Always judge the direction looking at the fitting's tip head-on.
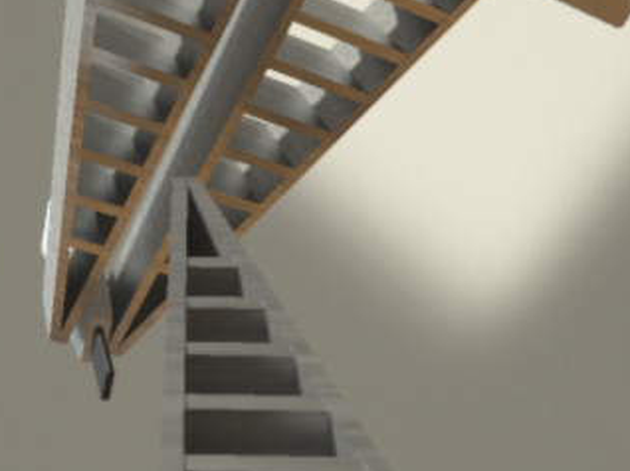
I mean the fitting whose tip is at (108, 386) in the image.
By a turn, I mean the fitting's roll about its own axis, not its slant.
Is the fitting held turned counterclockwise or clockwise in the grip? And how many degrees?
counterclockwise, 13°
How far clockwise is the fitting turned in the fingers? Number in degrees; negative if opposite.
-13
